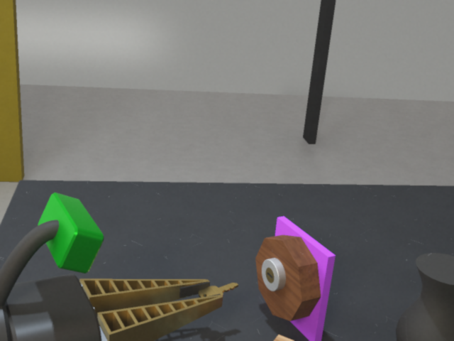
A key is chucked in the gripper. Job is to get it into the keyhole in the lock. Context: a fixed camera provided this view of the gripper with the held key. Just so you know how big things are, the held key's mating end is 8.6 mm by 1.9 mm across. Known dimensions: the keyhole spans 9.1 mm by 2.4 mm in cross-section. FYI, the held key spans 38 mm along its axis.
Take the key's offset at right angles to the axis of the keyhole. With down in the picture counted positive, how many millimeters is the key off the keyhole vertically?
2 mm

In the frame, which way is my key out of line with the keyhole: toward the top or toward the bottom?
bottom

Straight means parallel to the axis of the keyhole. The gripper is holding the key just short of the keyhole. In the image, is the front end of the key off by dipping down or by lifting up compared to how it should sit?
up

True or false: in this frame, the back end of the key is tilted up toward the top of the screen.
False

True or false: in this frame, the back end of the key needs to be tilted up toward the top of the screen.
True

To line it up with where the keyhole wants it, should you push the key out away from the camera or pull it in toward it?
Pull in
